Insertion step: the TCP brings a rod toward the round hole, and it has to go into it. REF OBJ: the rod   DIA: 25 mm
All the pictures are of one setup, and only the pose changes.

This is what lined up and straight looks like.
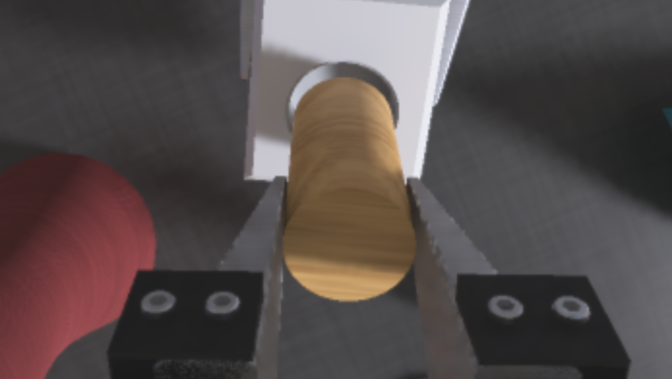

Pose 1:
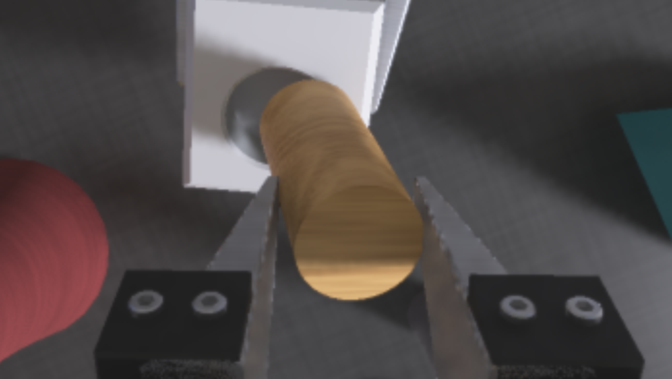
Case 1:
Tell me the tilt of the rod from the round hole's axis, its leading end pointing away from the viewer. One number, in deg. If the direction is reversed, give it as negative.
2
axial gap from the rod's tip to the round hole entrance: 3.0 mm

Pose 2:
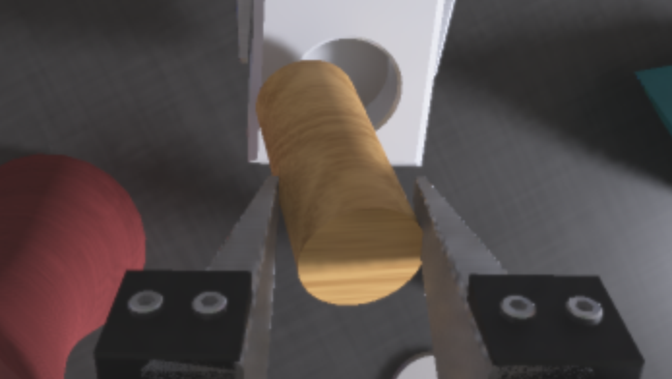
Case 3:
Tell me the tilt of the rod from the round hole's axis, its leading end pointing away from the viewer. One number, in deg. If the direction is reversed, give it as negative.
-11
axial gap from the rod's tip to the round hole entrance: 8.7 mm

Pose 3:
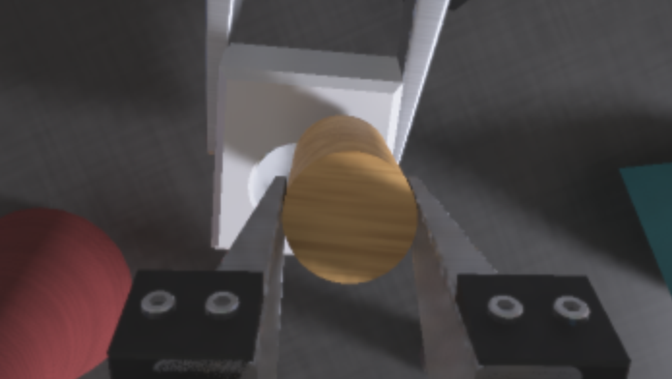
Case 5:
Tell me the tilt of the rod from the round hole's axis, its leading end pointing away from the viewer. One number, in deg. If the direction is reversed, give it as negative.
17
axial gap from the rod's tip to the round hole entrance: 8.5 mm

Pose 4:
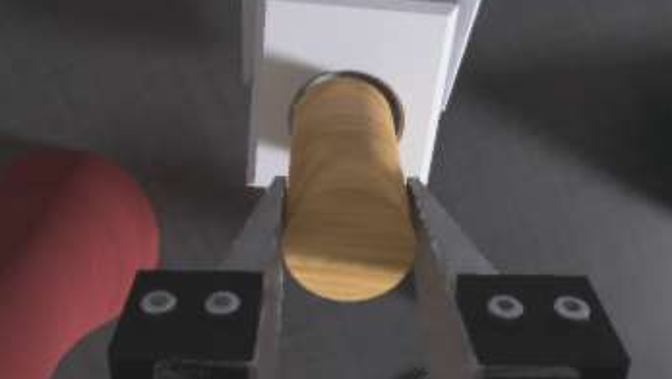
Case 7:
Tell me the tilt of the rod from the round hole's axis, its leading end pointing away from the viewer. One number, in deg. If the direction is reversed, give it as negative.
3
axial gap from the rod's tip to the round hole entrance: 0.8 mm

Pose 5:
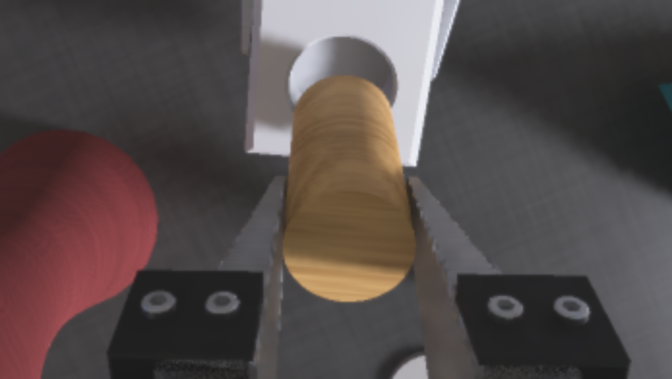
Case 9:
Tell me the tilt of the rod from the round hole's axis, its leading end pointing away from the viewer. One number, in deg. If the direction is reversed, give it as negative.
0
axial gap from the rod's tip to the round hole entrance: 11.3 mm

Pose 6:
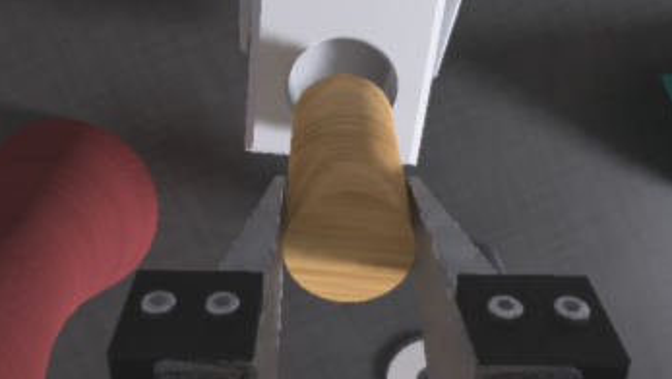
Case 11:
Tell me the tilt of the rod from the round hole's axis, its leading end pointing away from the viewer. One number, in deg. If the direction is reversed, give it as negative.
3
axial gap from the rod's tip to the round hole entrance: 10.1 mm

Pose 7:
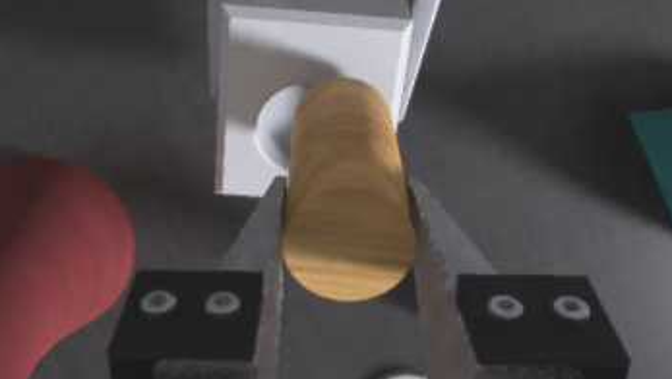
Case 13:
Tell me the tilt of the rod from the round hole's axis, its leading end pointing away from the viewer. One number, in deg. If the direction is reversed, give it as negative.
3
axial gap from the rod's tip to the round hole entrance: 7.6 mm
